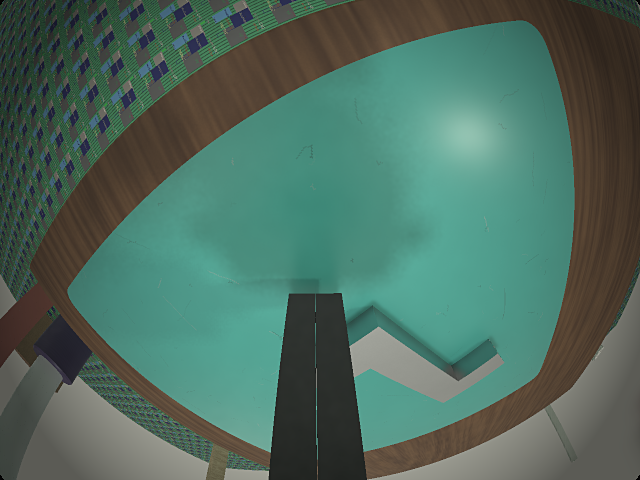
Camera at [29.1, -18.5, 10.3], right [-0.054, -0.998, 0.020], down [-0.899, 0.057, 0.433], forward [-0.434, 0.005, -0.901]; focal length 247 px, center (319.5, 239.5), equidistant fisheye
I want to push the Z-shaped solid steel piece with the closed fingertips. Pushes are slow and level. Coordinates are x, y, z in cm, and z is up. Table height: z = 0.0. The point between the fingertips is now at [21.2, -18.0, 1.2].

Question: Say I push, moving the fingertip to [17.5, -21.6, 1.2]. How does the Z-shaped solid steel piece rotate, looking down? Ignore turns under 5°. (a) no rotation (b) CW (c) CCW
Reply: a

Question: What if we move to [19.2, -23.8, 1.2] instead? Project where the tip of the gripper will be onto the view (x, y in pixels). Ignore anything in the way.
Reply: [420, 322]

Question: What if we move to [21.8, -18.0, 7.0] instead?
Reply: [315, 412]

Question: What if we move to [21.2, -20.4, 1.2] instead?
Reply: [364, 301]

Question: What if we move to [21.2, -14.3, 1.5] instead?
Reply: [240, 311]
